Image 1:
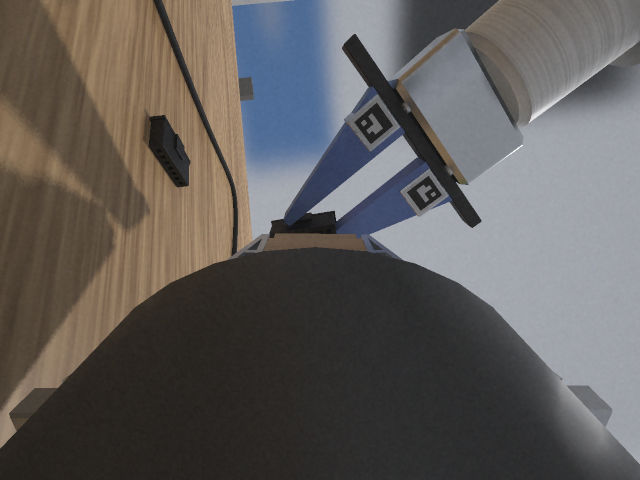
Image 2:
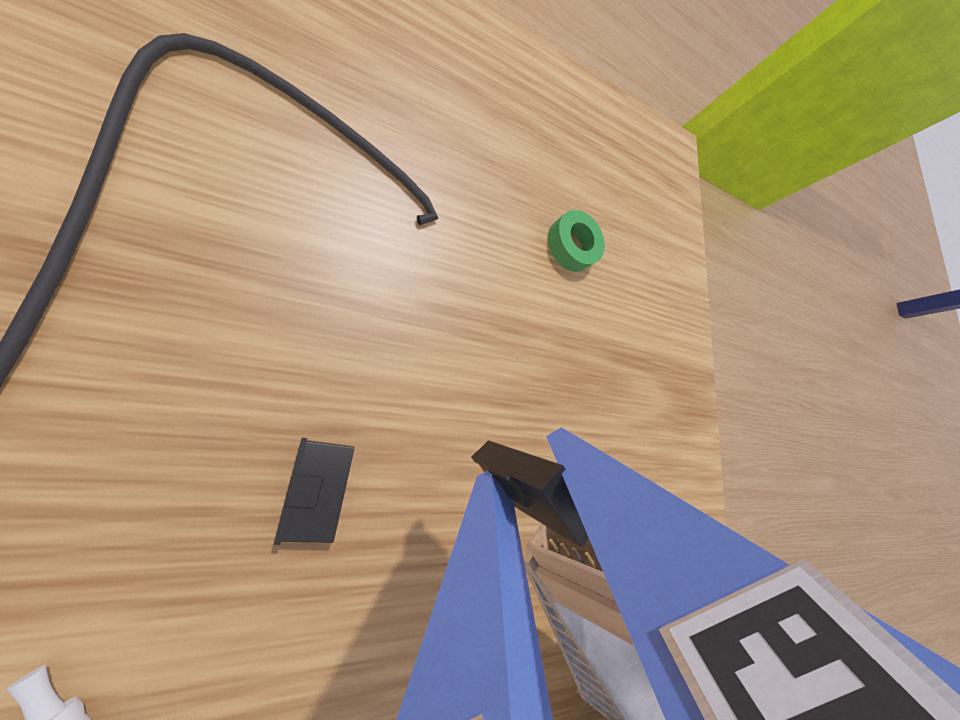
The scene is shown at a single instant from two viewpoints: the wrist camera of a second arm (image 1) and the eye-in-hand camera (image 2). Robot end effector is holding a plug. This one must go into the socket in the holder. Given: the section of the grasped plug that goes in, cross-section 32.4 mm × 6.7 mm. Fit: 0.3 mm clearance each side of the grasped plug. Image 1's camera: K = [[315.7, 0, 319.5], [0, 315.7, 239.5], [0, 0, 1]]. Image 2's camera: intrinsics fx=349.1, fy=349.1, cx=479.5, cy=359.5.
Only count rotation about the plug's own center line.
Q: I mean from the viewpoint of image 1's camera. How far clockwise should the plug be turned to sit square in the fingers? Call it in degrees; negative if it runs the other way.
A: -31
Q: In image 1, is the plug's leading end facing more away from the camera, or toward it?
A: Toward
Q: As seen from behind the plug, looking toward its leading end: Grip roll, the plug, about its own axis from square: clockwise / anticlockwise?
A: Anticlockwise
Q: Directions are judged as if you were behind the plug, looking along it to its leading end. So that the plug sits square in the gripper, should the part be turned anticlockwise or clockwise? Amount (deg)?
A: Clockwise, 31 degrees
